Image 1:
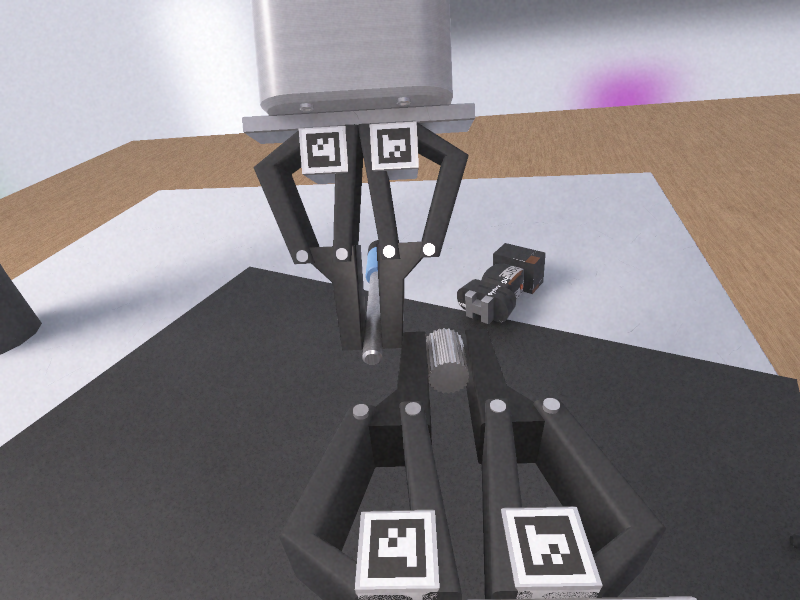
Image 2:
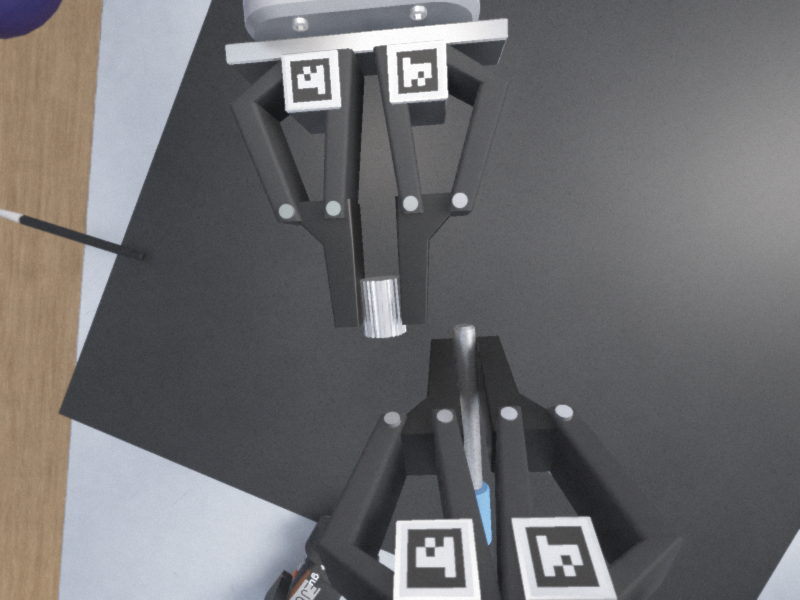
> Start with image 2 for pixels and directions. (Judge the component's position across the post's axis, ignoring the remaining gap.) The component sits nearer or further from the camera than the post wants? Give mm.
Nearer, 5.9 mm.
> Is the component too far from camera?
No
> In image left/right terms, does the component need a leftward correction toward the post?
No
